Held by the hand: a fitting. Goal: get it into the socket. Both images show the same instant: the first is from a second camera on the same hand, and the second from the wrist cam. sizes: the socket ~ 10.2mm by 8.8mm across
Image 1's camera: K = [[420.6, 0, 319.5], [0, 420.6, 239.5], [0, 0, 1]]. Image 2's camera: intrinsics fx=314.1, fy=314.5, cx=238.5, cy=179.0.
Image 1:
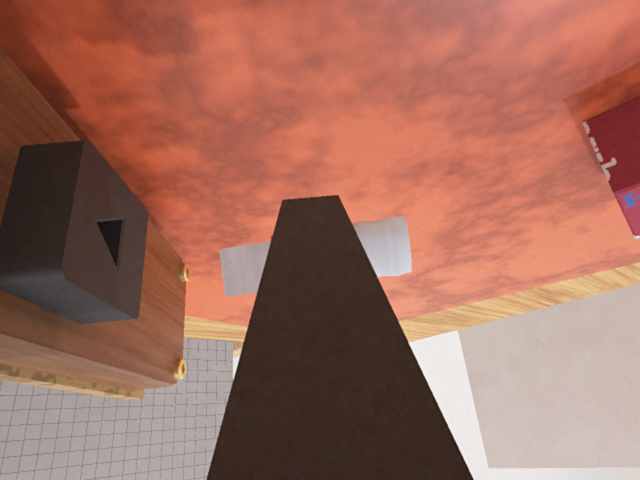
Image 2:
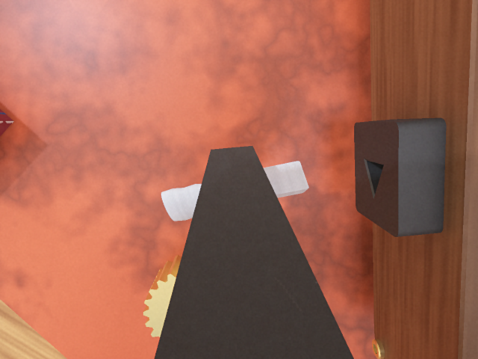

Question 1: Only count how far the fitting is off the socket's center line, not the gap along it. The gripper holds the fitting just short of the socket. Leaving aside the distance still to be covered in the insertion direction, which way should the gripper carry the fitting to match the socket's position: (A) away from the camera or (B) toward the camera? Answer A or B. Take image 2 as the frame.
A
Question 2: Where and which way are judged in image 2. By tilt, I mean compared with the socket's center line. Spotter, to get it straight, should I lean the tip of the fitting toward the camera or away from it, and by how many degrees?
Away from the camera, 3°
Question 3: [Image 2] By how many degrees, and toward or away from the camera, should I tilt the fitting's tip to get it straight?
3 degrees, away from the camera.
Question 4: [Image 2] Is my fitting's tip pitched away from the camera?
No.
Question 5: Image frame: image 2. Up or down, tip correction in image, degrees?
Down 6°
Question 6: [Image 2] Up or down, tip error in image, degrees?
Up 6°
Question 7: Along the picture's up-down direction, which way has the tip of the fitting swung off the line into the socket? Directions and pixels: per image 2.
Upward
